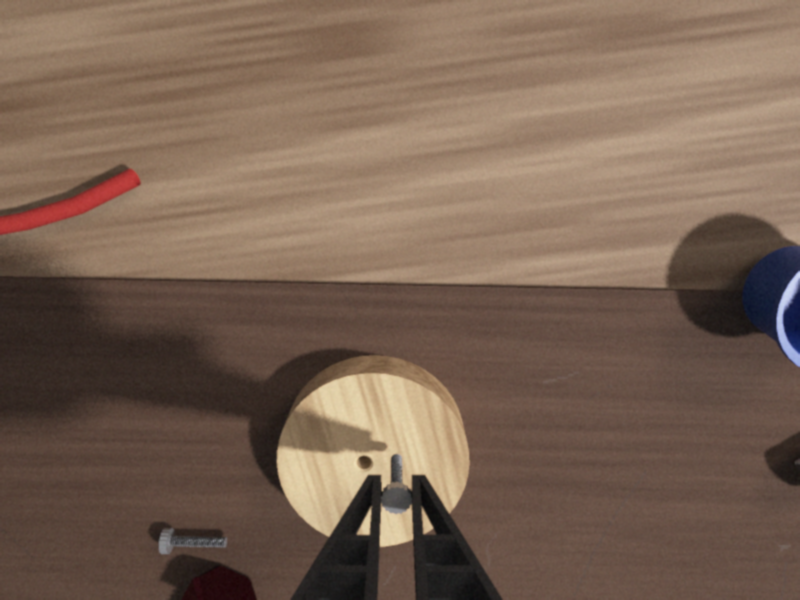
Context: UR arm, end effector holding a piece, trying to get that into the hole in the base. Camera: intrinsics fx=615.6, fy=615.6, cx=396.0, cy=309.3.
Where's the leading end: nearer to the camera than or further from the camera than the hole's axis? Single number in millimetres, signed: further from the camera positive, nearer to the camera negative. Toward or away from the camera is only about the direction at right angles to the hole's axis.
-5
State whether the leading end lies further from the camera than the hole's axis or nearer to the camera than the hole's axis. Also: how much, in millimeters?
nearer, 5 mm
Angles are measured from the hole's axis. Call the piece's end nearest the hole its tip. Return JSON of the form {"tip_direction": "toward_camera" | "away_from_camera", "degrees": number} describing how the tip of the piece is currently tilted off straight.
{"tip_direction": "toward_camera", "degrees": 2}
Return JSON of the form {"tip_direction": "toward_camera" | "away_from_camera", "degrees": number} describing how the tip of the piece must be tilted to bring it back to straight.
{"tip_direction": "away_from_camera", "degrees": 2}
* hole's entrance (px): [363, 463]
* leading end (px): [396, 458]
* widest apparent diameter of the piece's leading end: 12 px
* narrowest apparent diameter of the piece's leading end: 10 px
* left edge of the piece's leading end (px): [390, 458]
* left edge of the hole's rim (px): [356, 463]
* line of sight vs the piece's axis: 30 degrees
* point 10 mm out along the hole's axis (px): [361, 483]
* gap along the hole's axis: 5 mm
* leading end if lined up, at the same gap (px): [362, 473]
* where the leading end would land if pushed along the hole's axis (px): [396, 448]
